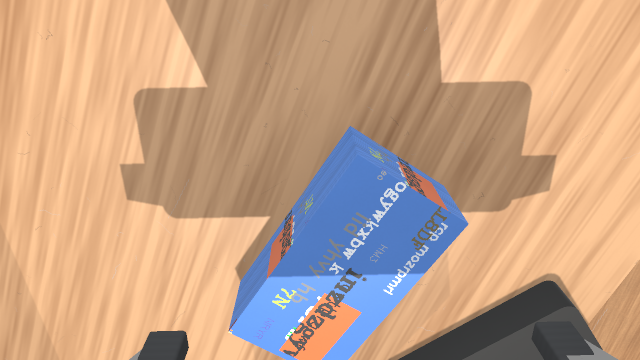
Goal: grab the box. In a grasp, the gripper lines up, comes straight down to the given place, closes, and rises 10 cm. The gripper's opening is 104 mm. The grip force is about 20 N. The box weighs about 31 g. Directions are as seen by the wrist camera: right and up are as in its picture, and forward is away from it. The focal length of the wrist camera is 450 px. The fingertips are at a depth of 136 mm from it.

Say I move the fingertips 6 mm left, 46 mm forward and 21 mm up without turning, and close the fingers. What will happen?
It's held firmly, and lifts cleanly.

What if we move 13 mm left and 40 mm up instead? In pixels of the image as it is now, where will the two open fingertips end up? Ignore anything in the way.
(145, 206) and (489, 198)

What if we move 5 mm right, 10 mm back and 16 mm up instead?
(195, 294) and (566, 285)

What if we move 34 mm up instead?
(188, 226) and (532, 218)

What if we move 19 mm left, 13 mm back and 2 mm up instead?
(103, 348) and (484, 339)

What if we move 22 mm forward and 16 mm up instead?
(206, 270) and (502, 263)
